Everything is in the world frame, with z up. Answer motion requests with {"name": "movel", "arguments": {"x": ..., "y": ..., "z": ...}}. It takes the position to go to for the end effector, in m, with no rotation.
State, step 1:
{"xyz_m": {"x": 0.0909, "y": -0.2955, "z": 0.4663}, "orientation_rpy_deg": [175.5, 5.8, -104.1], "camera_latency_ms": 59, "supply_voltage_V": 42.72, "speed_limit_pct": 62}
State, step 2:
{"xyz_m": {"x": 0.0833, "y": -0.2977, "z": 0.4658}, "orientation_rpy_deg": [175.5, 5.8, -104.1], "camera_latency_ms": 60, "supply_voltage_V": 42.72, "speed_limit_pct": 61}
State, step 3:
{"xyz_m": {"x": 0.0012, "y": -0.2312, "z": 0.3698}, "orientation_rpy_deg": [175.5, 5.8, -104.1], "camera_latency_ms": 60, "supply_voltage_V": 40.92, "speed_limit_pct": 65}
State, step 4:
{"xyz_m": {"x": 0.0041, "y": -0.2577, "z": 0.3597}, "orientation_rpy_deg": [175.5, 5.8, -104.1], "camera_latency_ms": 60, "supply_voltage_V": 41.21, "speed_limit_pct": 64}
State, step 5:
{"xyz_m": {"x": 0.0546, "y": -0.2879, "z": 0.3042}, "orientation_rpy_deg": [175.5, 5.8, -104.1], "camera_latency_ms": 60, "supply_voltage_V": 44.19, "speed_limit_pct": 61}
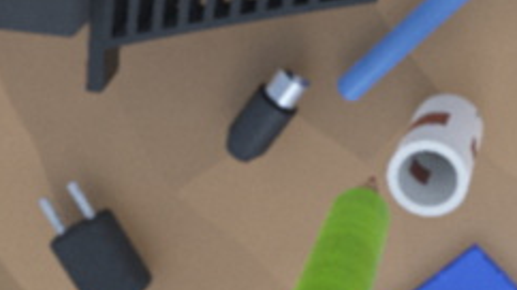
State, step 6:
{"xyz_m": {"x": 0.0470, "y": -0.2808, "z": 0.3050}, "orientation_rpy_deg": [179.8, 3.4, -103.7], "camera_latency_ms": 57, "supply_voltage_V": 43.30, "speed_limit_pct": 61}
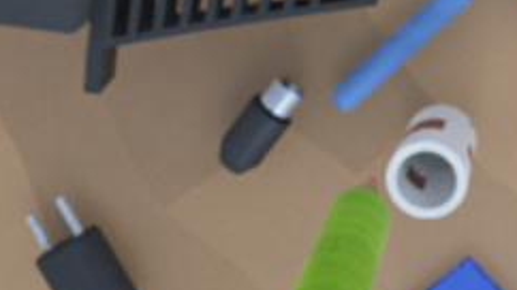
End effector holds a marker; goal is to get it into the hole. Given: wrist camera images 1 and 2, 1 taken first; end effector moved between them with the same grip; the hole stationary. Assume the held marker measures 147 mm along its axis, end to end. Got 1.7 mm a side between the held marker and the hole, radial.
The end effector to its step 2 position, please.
{"name": "movel", "arguments": {"x": 0.0833, "y": -0.2977, "z": 0.4658}}
